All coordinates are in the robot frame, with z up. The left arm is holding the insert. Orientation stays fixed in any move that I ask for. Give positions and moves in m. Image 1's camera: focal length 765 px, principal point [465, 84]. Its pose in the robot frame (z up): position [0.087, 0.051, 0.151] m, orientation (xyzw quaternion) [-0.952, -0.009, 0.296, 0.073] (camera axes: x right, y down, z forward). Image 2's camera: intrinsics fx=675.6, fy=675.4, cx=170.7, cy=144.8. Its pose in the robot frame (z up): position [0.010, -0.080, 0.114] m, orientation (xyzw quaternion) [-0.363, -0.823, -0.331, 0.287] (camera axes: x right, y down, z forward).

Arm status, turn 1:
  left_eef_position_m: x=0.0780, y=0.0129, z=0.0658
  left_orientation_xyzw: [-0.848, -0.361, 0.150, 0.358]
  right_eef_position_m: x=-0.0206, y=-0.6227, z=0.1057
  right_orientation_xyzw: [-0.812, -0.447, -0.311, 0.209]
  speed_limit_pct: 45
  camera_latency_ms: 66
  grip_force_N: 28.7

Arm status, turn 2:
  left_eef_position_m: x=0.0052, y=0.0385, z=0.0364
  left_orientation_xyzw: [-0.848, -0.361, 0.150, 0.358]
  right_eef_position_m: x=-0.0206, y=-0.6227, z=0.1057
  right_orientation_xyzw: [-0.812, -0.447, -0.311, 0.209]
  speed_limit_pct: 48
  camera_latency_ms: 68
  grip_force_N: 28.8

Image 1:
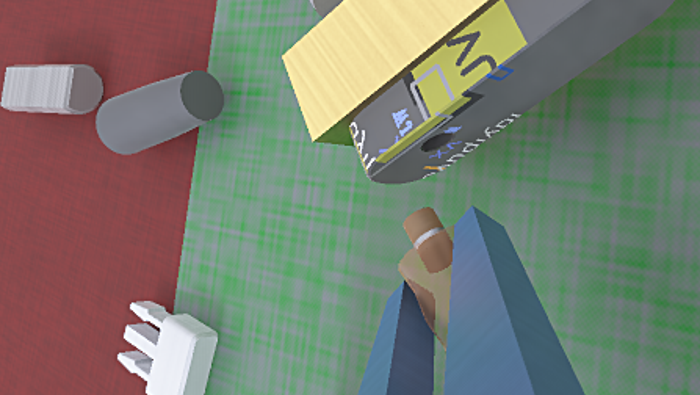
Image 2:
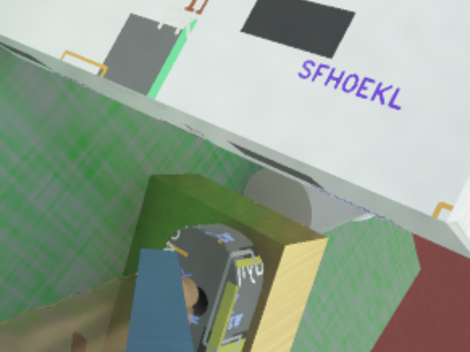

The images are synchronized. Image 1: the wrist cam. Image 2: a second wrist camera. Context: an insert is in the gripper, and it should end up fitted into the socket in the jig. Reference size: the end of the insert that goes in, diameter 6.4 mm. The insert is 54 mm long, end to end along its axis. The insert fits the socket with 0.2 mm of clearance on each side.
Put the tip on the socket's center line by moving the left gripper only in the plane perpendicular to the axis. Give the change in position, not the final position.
x=0.0062, y=0.0039, z=-0.0052
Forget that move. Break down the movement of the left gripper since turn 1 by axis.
x=-0.0728, y=0.0256, z=-0.0294
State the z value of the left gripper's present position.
0.0364 m
